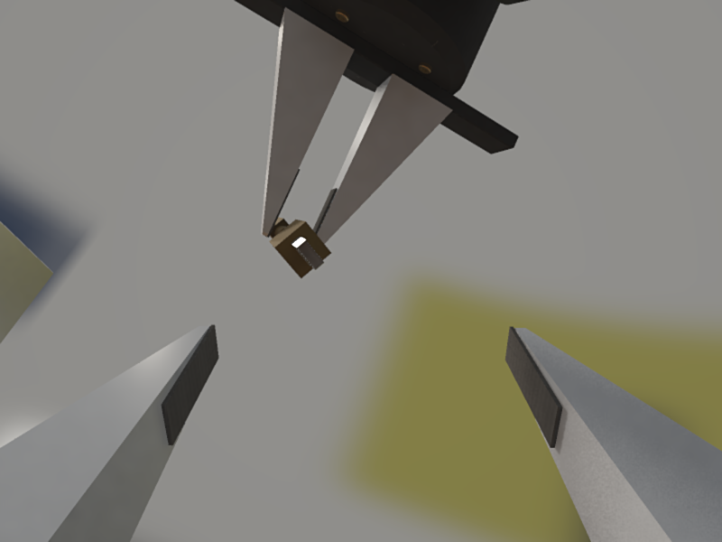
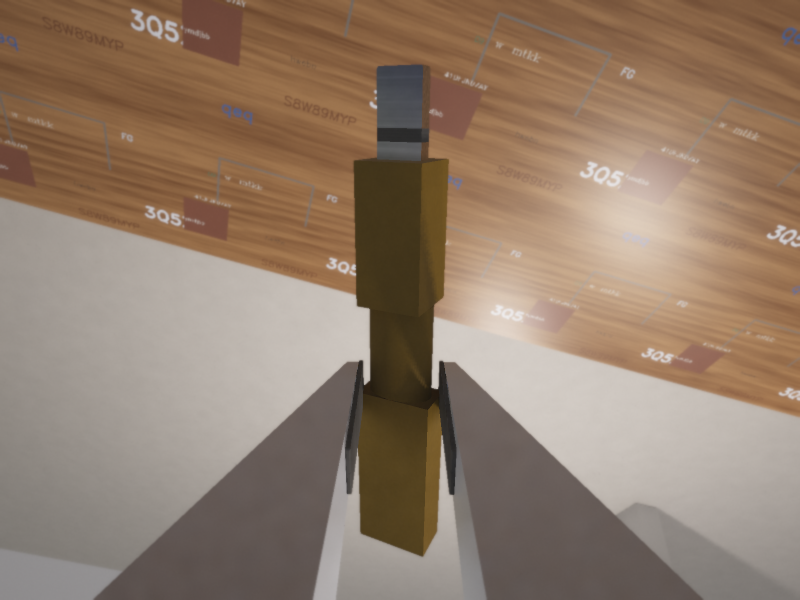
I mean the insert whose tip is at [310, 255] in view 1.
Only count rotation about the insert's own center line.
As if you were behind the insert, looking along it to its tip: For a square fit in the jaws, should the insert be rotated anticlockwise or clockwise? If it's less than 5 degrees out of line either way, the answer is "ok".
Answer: Clockwise
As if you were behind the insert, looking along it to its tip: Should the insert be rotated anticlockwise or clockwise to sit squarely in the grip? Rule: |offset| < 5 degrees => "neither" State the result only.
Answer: Clockwise
